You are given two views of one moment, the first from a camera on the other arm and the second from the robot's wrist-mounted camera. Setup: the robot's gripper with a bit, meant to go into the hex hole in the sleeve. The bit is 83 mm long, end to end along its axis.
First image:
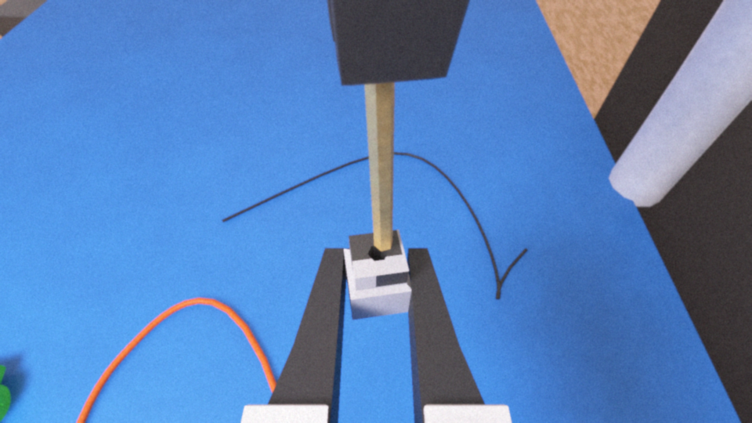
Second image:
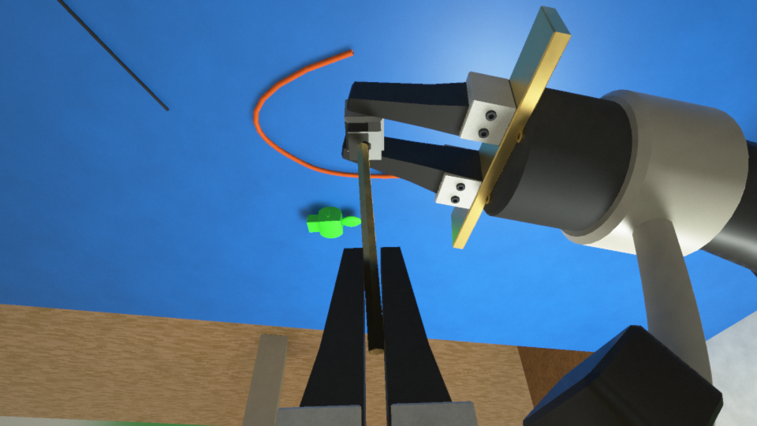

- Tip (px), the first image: (383,243)
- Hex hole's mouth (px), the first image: (377,252)
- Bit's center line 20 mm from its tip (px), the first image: (382,197)
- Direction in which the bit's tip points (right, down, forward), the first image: [0.03, 0.56, 0.83]
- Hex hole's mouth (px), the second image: (365,146)
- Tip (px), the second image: (362,146)
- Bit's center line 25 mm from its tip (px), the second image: (365,191)
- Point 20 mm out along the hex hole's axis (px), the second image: (365,178)
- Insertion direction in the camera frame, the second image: [-0.03, -0.72, 0.69]
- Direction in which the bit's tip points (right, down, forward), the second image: [-0.07, -0.76, 0.65]
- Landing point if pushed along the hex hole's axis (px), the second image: (362,143)
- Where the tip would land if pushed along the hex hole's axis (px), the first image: (383,248)
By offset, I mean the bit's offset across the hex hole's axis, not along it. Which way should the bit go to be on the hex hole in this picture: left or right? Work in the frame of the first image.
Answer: left
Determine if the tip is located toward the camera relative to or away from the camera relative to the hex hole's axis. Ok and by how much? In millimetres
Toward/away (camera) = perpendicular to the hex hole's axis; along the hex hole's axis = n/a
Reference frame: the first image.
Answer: 1.3 mm away
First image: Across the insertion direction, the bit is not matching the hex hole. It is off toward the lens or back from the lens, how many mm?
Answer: Back from the lens, 1.3 mm.
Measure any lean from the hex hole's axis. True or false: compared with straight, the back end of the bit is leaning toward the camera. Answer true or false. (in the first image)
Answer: true
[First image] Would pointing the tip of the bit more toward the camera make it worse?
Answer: No
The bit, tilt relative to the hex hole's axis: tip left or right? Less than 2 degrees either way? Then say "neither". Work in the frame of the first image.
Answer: Right
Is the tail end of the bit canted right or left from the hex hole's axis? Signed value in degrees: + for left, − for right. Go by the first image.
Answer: 3
